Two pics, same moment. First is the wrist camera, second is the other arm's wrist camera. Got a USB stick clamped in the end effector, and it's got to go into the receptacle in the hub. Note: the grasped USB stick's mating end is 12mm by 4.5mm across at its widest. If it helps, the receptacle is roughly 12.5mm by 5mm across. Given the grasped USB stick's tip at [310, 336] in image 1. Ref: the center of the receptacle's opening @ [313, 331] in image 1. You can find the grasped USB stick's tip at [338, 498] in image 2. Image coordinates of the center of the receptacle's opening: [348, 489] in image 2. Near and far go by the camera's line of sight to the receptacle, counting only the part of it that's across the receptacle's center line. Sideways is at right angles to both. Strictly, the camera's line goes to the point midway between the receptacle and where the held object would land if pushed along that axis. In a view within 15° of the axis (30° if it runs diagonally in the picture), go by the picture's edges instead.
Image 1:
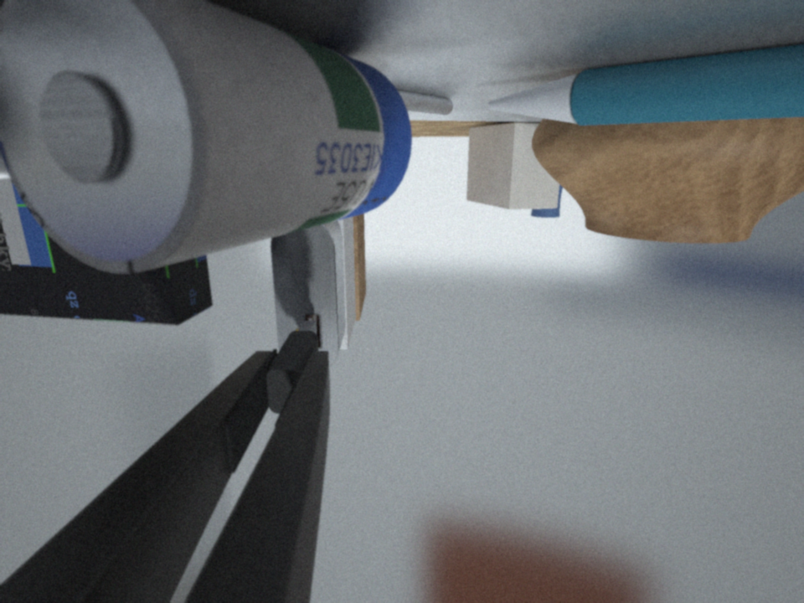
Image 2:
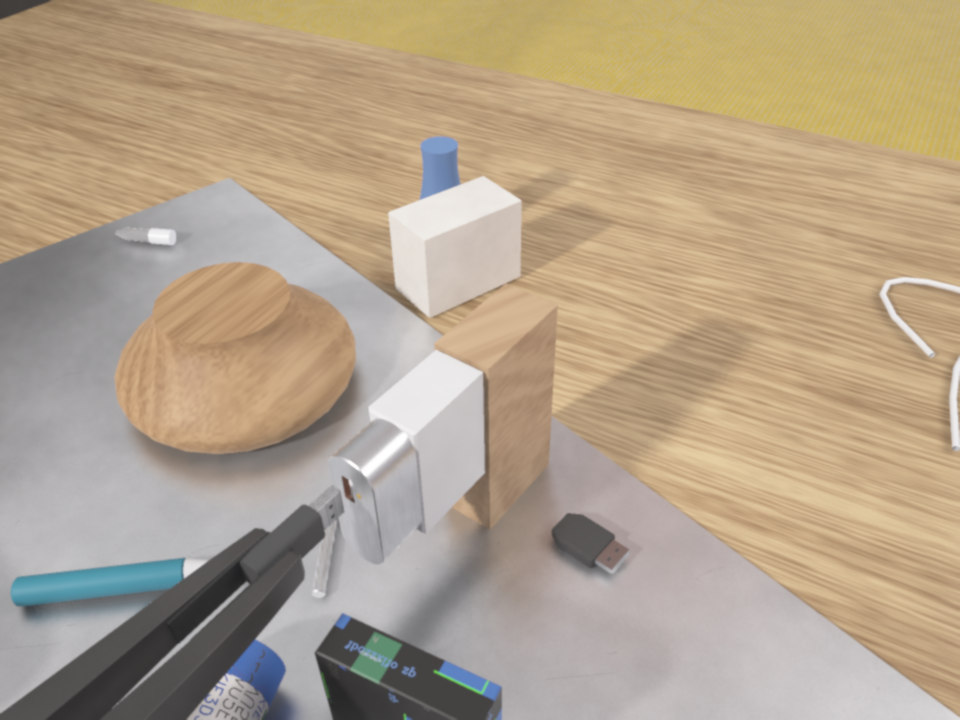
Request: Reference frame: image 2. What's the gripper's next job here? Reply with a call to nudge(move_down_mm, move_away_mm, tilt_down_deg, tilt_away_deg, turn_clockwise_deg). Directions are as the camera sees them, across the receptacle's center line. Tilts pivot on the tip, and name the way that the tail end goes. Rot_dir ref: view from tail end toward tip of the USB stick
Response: nudge(0.0, 0.0, 0, 0, 0)
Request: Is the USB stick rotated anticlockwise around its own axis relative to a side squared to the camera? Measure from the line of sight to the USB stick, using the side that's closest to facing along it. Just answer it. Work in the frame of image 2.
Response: yes
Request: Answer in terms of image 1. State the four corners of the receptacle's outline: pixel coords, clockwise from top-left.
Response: [305, 314], [319, 314], [320, 347], [307, 347]
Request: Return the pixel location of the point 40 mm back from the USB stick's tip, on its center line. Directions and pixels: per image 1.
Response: [284, 390]
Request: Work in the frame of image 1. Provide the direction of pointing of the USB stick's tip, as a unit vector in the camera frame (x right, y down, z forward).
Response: [0.00, -0.30, 0.95]
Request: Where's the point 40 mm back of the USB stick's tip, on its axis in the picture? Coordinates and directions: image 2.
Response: [253, 575]
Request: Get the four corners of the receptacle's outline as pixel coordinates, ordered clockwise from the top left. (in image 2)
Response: [341, 474], [351, 480], [355, 503], [345, 497]
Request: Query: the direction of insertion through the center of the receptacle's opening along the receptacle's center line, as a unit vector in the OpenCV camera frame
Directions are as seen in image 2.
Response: [0.59, -0.54, 0.60]
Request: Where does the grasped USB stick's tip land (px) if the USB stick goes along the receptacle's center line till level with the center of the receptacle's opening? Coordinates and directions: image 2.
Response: [348, 489]
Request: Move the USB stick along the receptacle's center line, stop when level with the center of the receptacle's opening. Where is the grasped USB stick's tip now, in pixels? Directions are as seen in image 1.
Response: [313, 331]
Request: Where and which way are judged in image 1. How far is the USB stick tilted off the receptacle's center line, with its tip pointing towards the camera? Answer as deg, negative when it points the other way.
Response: 0
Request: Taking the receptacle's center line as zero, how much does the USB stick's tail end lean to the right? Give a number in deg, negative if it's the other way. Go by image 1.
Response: 0
